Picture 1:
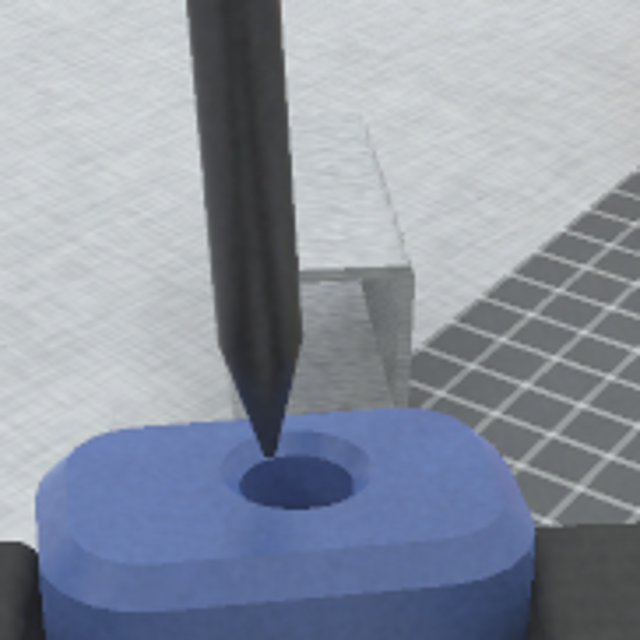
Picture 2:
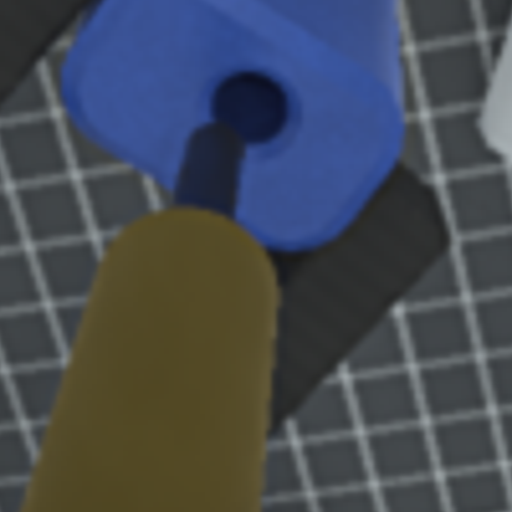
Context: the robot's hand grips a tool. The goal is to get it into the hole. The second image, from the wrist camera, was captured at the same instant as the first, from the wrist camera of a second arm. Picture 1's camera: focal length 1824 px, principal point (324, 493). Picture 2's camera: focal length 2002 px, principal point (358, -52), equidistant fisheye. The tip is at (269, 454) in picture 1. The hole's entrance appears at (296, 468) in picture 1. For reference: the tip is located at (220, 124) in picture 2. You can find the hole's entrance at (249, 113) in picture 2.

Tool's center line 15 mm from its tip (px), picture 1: (251, 223)
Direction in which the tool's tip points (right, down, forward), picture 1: [0.06, 0.88, 0.46]
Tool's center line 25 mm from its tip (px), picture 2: (201, 219)
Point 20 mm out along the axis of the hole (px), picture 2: (236, 206)
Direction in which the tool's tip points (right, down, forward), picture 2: [-0.01, -0.21, 0.98]
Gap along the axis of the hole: 2 mm
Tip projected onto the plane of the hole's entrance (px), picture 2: (221, 115)
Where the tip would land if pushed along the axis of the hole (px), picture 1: (269, 483)

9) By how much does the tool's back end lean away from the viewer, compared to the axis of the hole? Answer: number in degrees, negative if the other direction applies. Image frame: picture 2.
-5.4

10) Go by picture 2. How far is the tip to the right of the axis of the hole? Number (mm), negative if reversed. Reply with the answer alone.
-2

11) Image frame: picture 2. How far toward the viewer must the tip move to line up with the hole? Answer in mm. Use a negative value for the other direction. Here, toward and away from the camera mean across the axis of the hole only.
1

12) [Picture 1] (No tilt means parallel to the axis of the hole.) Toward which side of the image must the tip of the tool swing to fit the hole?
Left

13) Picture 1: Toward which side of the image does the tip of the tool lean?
Right

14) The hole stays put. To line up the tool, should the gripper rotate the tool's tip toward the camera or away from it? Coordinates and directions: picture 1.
Rotate the tip 4.2° away from the camera.

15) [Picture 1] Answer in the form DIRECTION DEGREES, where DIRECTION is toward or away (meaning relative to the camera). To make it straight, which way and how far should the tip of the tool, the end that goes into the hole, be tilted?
away 4.2
